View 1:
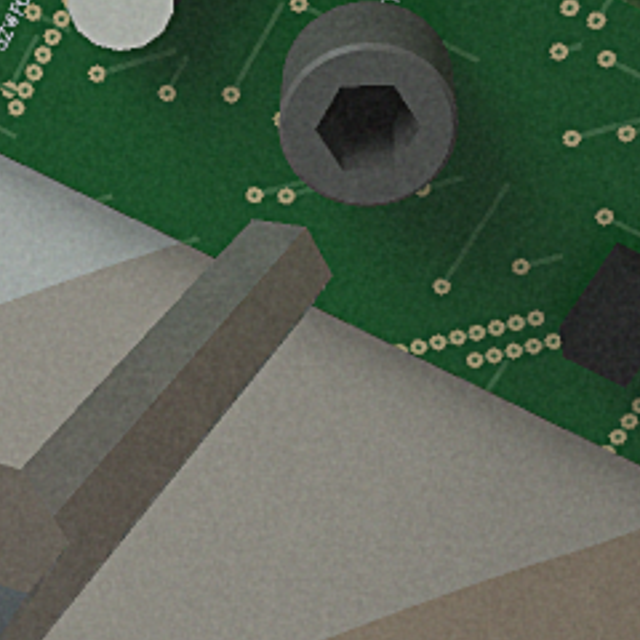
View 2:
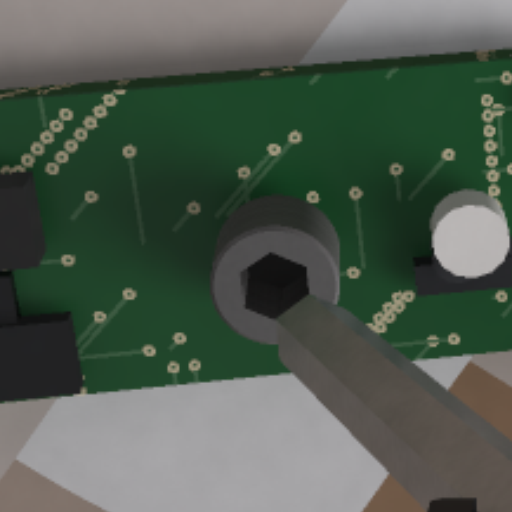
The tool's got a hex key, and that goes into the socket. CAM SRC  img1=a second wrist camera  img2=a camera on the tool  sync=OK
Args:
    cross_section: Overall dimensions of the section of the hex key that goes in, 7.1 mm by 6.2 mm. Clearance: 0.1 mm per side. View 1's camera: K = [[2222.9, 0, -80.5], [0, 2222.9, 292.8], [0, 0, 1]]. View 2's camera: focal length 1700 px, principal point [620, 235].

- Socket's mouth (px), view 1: [367, 127]
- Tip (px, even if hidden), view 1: [281, 264]
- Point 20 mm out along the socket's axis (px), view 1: [369, 243]
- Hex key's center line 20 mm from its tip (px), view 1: [161, 402]
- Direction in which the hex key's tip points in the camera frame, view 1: [0.47, -0.41, 0.78]
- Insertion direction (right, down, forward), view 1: [0.17, -0.43, 0.88]
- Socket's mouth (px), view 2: [275, 287]
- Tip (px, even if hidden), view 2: [311, 332]
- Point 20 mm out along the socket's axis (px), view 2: [266, 373]
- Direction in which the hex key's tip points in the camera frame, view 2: [-0.41, -0.17, 0.90]
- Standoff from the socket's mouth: 20.6 mm
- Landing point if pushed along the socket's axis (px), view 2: [315, 248]
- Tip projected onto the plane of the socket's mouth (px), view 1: [289, 143]

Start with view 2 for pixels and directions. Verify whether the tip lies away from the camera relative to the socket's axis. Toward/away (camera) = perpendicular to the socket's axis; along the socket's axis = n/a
No

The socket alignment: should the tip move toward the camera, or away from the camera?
Away

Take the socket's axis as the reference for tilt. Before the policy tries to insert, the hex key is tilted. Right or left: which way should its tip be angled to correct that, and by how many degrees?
Right, 14 degrees

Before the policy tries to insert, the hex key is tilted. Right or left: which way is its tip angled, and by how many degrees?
Left, 14 degrees

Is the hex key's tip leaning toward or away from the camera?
It's leaning away from the camera.

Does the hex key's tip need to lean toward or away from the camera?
It needs to lean toward the camera.

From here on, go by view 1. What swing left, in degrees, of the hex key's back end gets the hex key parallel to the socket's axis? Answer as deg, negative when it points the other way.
-18

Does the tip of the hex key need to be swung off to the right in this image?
No.
